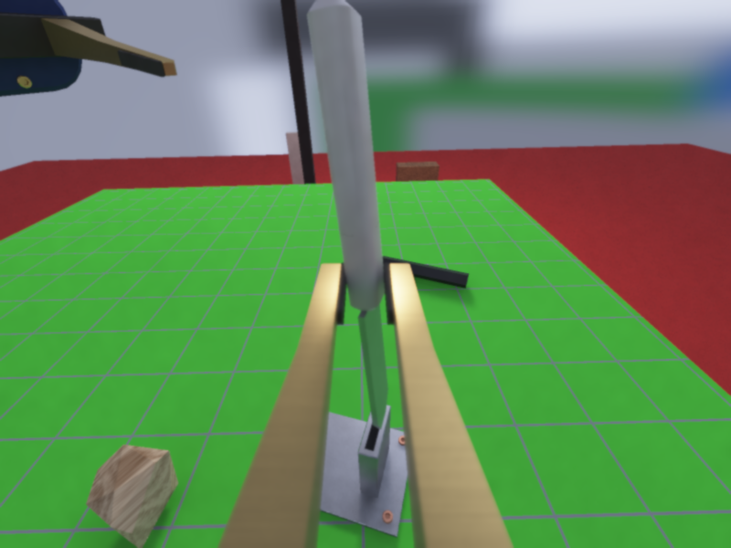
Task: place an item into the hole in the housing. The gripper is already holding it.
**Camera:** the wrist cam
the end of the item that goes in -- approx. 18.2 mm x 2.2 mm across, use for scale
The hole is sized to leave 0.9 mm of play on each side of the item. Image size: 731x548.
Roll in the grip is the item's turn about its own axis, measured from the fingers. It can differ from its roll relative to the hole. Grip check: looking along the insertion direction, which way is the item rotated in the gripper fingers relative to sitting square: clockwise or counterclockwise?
Clockwise
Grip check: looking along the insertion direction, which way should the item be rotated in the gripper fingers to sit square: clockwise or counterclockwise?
Counterclockwise
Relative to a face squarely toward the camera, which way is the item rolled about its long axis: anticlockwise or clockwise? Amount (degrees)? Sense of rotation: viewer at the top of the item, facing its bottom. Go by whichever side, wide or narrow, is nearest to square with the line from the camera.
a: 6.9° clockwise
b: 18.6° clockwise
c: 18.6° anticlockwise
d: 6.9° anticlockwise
b
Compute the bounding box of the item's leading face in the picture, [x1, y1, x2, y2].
[378, 410, 386, 429]
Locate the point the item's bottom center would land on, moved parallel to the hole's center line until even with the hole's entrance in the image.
(382, 434)
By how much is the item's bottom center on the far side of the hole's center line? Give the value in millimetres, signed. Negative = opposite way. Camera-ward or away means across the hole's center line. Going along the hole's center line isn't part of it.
-3
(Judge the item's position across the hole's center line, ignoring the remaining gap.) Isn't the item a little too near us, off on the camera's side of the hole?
Yes
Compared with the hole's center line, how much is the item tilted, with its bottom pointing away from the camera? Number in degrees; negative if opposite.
-7.4
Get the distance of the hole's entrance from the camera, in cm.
15.4 cm
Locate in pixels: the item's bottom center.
(382, 419)
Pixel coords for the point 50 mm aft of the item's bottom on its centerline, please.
(370, 317)
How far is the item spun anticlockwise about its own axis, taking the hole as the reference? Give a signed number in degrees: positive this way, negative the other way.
1.3
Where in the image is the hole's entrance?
(375, 427)
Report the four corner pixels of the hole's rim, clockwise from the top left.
(376, 406), (385, 408), (373, 451), (364, 448)
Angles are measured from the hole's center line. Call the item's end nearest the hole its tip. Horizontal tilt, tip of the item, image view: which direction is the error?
Right
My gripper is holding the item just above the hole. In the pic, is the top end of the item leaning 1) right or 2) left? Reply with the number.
2
